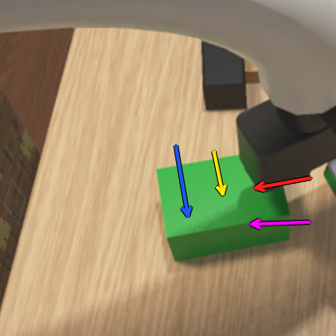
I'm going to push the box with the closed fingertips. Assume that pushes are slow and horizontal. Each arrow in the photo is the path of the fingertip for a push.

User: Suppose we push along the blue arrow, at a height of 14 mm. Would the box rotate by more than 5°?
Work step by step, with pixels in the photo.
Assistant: The push goes from (175, 146) to (187, 215).
In the photo, it goes mostly down.
The center of mass is at (224, 205). Projected to the push's height, it's at (225, 212).
The push's line passes left of the center of mass.
Pushing down, left of the center of mass, turns it counterclockwise.
Answer: Yes.
